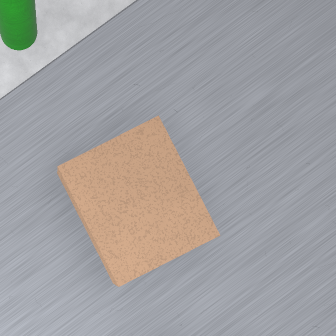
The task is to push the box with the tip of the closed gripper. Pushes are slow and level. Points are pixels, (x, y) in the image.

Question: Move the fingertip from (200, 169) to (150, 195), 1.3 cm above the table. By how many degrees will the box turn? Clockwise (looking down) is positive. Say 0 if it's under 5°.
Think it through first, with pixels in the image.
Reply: In the image, it goes mostly left.
The center of mass is at (134, 202).
The push's line passes through the center of mass.
Pushing left, through the center of mass, slides it with almost no turn.
Answer: 0
